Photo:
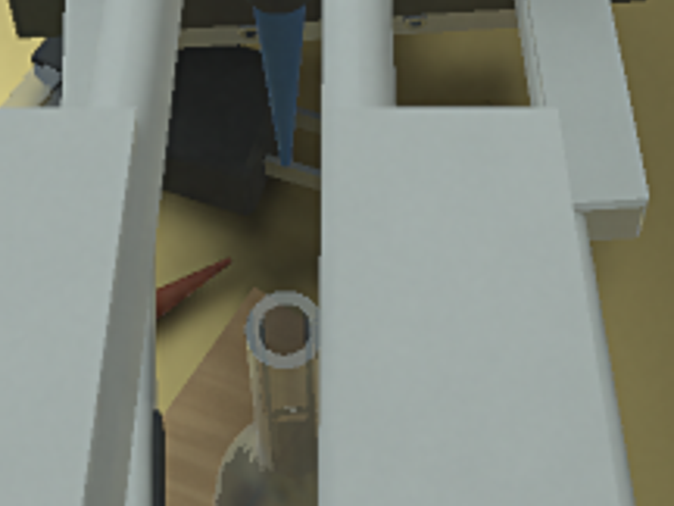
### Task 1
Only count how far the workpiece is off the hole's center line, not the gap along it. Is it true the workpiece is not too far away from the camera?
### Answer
No

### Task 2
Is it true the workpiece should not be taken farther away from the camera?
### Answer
Yes

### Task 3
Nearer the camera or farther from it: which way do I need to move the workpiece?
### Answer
Nearer the camera.

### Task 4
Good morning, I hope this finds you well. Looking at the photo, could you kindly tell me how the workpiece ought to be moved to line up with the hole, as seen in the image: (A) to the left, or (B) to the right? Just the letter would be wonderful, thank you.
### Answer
A

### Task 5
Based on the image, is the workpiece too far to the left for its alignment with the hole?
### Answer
No

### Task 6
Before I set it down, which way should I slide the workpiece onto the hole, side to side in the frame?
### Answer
Left
